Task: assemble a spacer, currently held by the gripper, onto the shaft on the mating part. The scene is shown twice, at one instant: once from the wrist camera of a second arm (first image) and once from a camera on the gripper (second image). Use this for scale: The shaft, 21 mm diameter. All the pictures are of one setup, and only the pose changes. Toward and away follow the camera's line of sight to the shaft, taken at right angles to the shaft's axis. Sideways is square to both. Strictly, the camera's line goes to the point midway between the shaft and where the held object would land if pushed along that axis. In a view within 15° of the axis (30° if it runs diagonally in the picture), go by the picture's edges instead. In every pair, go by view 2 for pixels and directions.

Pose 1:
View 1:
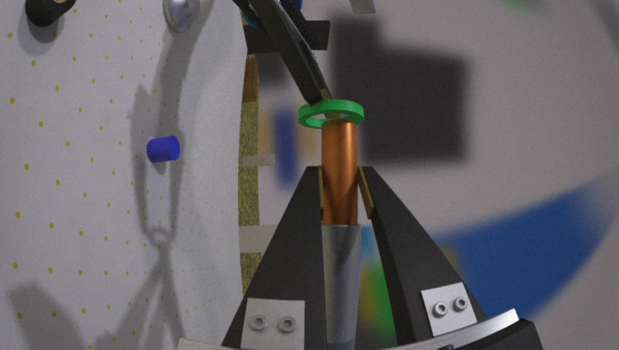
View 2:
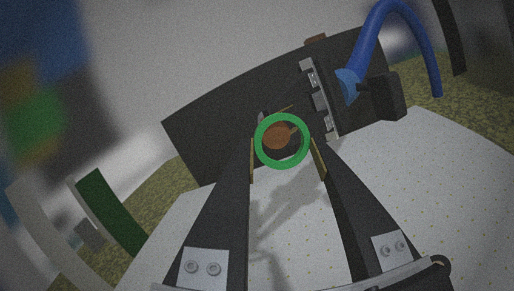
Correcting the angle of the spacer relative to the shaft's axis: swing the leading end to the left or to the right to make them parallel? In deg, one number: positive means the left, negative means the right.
-6
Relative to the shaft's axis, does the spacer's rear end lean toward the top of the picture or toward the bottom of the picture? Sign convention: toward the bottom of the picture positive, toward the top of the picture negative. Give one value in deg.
0
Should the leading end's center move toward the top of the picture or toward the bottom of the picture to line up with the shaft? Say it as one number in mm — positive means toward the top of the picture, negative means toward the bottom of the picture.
3.7
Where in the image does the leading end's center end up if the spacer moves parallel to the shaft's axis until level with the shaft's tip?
(280, 140)

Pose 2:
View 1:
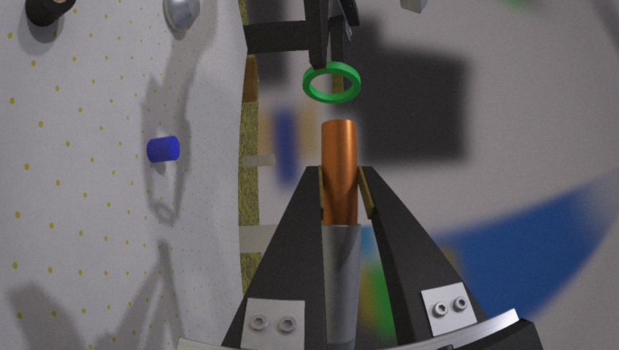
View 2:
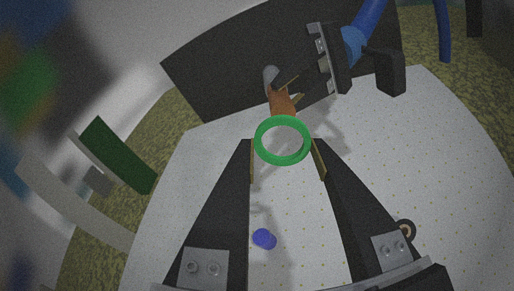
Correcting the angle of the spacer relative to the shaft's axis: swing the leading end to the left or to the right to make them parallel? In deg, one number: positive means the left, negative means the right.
7
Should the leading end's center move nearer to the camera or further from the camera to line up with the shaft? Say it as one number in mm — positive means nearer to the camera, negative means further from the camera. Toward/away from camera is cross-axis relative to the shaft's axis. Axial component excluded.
4.0
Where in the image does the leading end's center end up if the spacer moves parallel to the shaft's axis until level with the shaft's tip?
(278, 119)

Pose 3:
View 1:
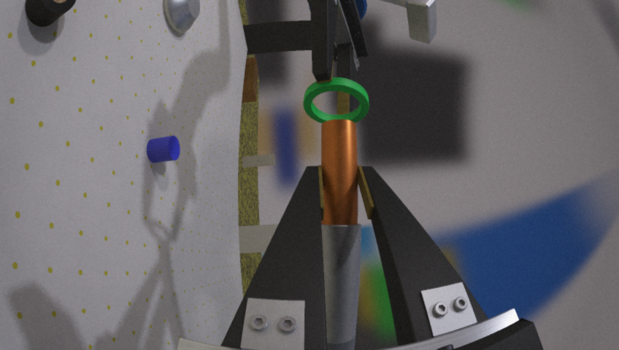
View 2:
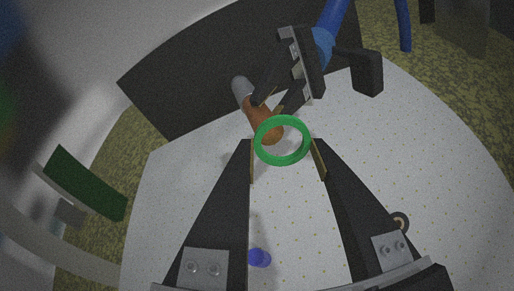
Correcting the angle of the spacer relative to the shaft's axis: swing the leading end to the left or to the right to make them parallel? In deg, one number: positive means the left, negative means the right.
12
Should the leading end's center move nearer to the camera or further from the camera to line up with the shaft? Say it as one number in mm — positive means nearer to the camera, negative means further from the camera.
2.7
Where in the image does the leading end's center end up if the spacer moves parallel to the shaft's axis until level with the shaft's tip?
(277, 132)

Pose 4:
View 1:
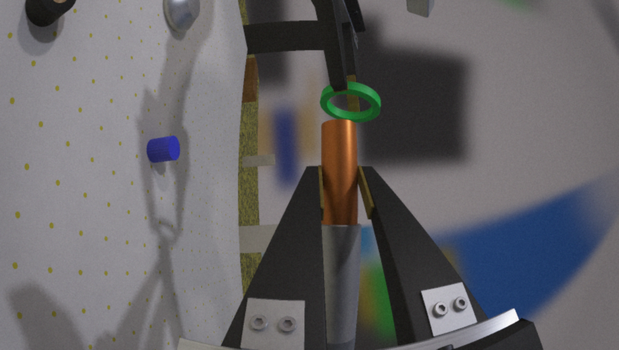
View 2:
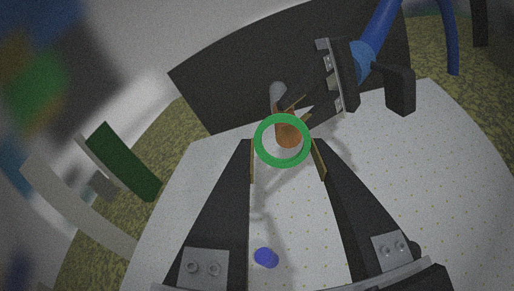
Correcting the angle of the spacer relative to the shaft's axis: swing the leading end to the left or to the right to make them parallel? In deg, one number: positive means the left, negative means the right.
7
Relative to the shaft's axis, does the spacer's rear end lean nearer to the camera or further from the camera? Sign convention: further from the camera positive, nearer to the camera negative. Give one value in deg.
-9
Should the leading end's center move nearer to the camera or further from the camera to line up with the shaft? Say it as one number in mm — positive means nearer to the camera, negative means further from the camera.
-7.3
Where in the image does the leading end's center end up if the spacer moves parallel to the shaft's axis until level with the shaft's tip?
(281, 130)

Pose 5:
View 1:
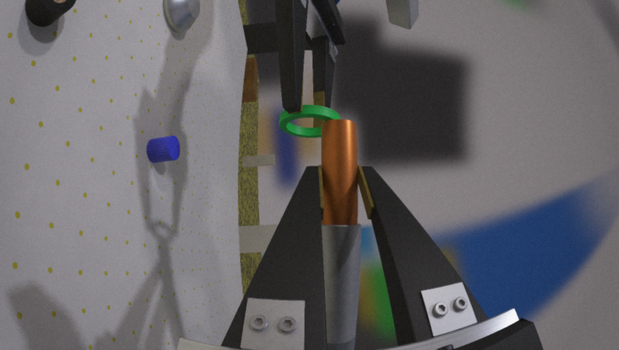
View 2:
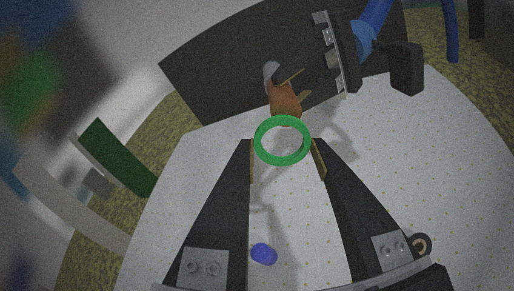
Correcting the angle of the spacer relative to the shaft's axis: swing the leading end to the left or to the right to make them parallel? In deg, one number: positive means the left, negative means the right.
2
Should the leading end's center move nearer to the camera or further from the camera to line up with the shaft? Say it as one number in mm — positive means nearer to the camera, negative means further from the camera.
18.3
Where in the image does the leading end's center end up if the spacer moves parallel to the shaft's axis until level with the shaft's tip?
(281, 138)
